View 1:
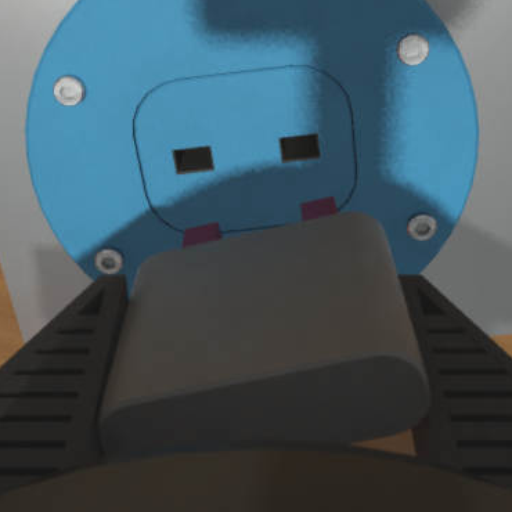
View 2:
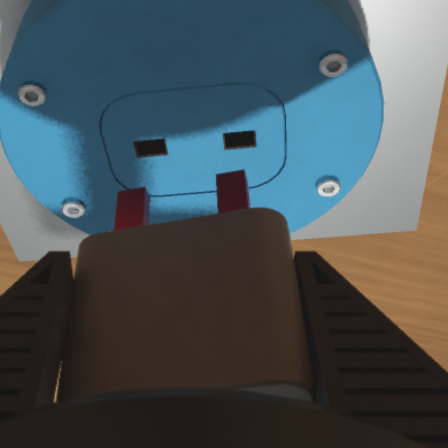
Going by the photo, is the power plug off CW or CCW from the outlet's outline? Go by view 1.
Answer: It's off 7.0° CCW.

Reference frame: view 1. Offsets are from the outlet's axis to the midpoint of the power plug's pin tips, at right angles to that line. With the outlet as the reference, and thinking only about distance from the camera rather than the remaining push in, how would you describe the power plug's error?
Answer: Further from the camera than the target

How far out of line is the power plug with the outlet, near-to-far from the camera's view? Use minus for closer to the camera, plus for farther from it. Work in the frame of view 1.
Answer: +5.0 mm

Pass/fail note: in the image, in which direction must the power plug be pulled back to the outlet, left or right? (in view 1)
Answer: Left

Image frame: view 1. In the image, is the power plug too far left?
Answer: No

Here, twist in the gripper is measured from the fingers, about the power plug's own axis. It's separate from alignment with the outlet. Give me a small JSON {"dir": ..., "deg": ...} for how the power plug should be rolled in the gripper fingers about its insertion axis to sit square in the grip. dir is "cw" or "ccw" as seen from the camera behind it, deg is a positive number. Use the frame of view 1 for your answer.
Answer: {"dir": "cw", "deg": 14.2}

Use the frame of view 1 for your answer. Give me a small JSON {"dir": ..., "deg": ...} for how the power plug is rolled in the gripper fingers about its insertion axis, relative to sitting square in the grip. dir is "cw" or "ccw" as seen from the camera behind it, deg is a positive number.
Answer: {"dir": "ccw", "deg": 14.2}

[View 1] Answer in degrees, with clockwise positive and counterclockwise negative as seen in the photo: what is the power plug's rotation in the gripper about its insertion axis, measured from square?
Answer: -14.2°
